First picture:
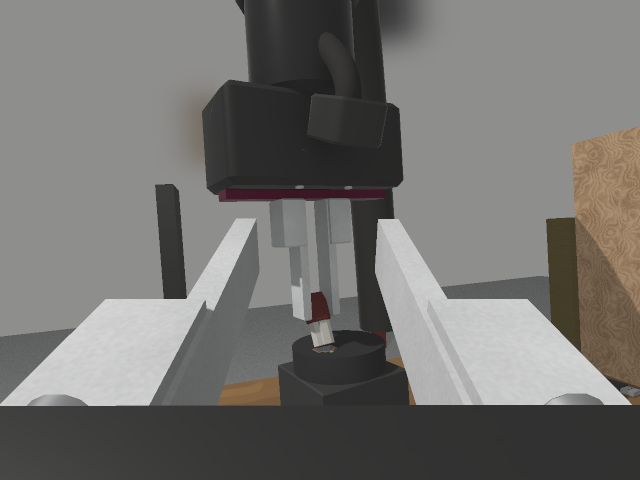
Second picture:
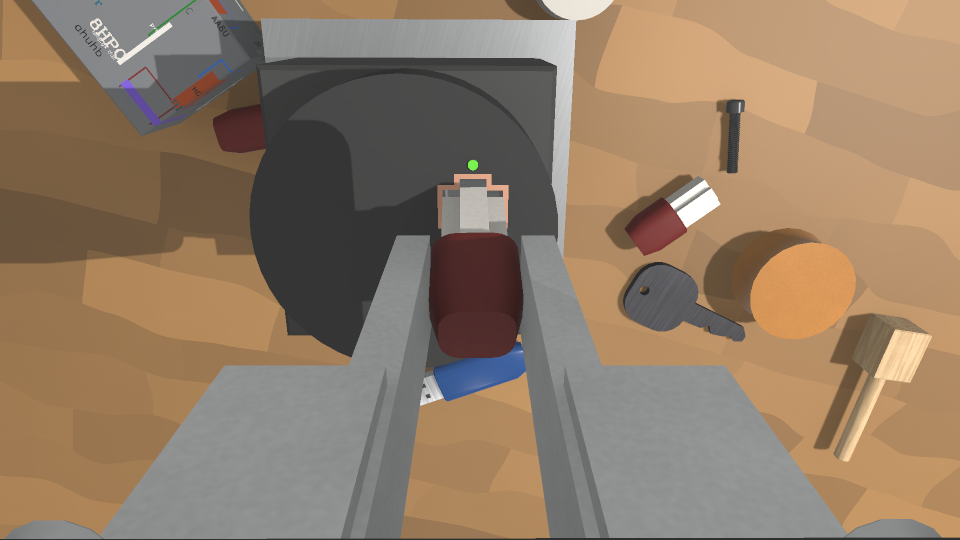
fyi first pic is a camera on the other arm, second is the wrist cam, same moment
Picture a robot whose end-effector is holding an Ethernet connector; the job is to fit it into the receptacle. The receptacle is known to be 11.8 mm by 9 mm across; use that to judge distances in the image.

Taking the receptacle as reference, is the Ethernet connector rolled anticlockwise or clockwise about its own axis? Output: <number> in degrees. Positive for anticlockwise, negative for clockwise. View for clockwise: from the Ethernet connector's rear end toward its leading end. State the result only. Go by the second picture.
0.0
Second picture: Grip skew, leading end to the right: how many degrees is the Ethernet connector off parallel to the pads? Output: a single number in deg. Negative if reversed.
-1.3
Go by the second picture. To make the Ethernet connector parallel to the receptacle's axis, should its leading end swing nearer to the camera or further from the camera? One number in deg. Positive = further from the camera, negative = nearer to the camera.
19.6
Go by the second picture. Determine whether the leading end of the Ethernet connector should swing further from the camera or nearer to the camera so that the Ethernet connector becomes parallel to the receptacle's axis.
Further
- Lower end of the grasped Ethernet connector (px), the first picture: (324, 344)
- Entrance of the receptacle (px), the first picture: (324, 348)
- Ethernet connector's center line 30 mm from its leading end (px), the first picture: (313, 298)
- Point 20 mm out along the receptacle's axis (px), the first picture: (322, 317)
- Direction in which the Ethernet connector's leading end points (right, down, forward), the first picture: [0.24, 0.94, -0.26]
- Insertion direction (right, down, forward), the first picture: [0.06, 1.00, 0.03]
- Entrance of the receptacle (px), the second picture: (472, 207)
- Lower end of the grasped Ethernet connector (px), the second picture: (473, 210)
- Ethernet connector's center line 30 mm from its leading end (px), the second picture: (476, 321)
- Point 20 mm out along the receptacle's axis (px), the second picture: (473, 238)
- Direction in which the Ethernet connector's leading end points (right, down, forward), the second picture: [-0.03, -0.65, 0.76]
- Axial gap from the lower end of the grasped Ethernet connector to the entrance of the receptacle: 2.5 mm
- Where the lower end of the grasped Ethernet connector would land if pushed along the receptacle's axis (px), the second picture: (472, 207)
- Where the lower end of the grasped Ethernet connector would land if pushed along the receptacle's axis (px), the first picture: (324, 348)
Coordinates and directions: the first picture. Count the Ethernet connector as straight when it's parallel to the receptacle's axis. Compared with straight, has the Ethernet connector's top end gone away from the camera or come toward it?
Away
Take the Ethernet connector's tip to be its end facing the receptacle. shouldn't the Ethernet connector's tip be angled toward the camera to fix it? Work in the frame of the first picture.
no
